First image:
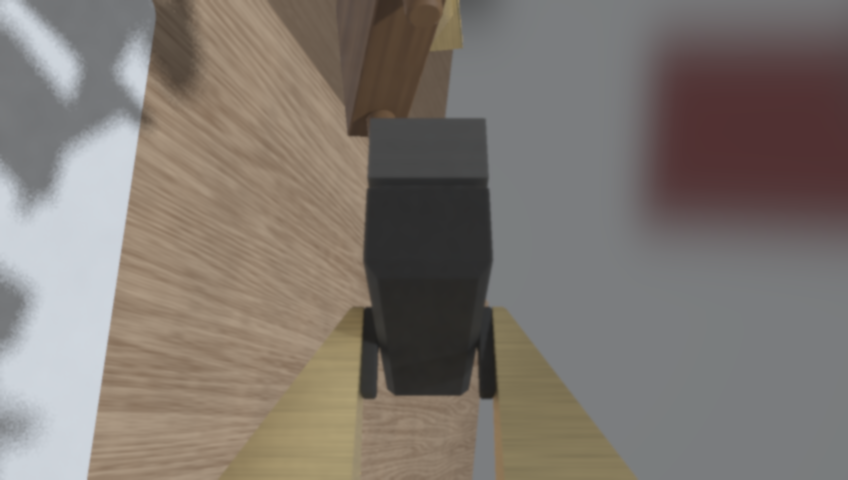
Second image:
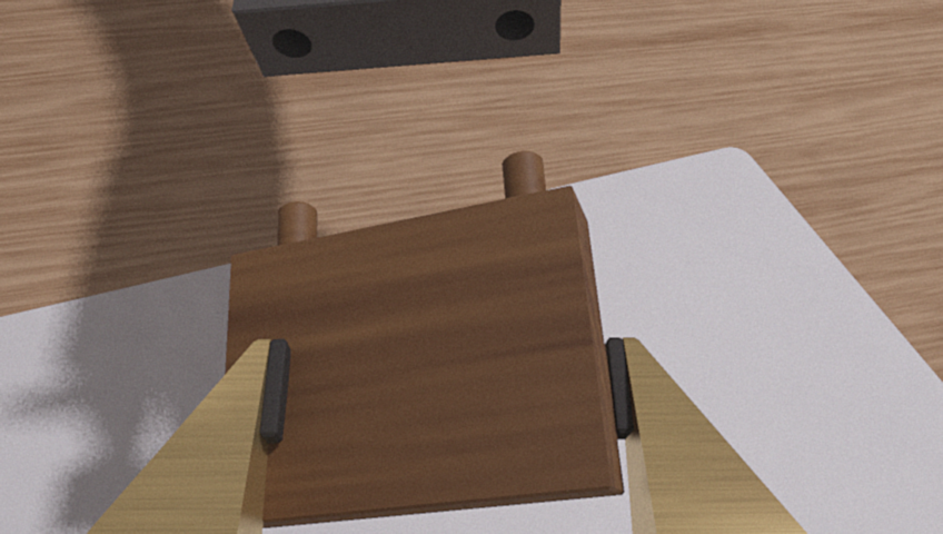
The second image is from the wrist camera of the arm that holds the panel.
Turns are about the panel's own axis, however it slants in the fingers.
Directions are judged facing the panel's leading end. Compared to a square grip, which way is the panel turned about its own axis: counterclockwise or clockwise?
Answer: clockwise
